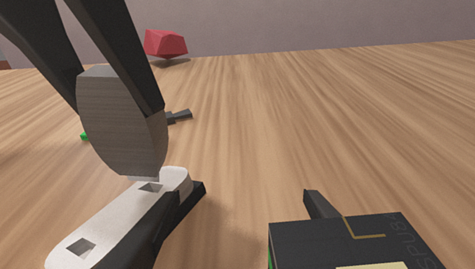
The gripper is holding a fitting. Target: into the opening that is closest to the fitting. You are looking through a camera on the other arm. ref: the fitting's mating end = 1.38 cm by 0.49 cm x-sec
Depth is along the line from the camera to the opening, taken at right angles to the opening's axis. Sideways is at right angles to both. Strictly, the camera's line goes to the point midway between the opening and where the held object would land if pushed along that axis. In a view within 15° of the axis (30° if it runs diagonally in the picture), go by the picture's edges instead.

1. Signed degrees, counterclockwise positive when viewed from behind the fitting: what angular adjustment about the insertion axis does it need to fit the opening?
-24
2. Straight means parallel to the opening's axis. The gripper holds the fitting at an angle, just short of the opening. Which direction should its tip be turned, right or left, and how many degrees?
Right, 6 degrees
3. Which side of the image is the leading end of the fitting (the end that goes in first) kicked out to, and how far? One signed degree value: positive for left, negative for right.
6°
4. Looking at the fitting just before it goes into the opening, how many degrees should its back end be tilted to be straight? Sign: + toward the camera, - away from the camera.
-18°
